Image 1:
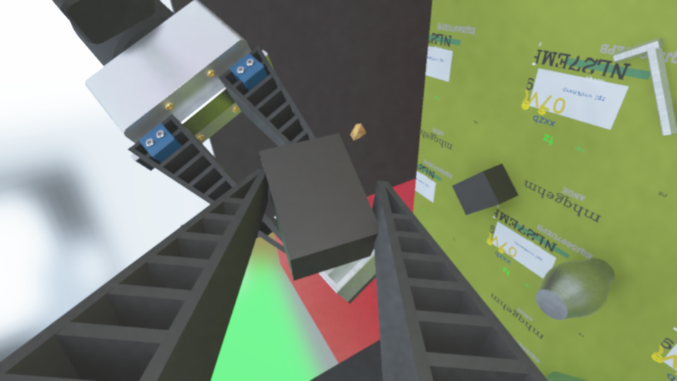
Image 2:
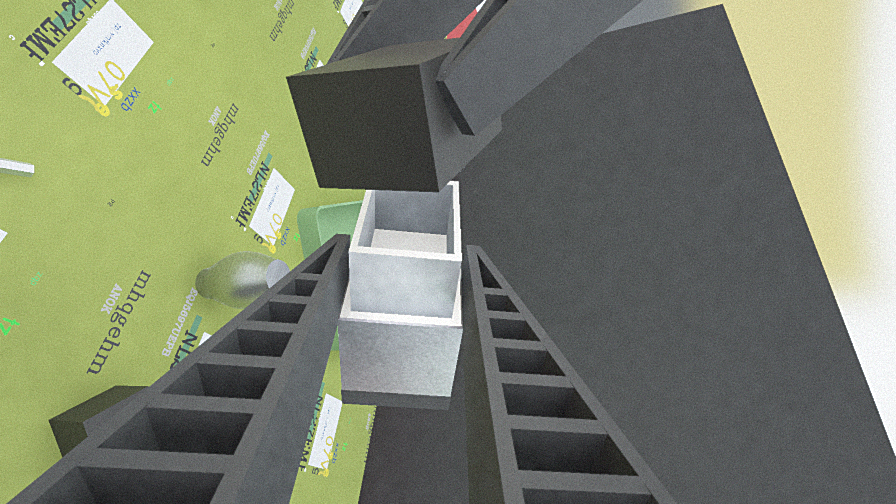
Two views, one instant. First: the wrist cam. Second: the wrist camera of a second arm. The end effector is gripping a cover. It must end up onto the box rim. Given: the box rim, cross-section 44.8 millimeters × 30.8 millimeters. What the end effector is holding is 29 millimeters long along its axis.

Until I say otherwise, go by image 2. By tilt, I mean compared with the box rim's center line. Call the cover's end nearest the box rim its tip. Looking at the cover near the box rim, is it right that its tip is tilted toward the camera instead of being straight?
Yes
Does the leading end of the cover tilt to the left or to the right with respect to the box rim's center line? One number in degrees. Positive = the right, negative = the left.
14
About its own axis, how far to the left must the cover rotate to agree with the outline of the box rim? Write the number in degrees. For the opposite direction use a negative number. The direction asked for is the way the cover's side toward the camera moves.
-23
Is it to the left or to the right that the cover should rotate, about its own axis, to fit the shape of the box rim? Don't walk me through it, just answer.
Right
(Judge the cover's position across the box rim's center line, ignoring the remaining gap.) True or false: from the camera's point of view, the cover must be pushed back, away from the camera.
False
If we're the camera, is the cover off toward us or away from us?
away from us
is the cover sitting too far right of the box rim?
yes
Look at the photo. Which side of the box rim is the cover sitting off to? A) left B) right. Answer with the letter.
B
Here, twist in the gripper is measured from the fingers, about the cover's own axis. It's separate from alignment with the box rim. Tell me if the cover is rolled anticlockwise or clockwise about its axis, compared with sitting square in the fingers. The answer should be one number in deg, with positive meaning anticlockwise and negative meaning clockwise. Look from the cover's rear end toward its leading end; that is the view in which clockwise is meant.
23
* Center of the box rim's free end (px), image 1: [321, 224]
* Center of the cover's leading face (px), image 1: [316, 219]
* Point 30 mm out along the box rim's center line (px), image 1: [304, 201]
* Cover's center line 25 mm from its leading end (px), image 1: [317, 194]
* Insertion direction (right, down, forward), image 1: [0.20, 0.43, 0.88]
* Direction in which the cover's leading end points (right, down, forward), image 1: [-0.07, 0.49, 0.87]
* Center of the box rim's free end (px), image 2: [410, 211]
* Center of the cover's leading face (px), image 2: [418, 157]
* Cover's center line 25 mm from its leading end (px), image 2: [403, 67]
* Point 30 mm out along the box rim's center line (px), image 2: [417, 119]
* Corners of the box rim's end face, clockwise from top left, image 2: [371, 173], [458, 181], [461, 261], [348, 251]
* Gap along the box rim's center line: 17 mm
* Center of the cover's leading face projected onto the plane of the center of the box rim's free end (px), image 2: [415, 205]
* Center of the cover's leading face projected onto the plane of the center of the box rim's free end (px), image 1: [324, 230]
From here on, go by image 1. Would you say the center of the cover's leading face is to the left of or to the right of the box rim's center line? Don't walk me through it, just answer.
Right
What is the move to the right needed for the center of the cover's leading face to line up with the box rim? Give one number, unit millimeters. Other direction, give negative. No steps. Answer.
-2
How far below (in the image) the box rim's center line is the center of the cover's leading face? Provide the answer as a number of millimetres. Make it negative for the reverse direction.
4
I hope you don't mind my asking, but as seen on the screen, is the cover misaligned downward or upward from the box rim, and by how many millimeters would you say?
Downward, 4 mm
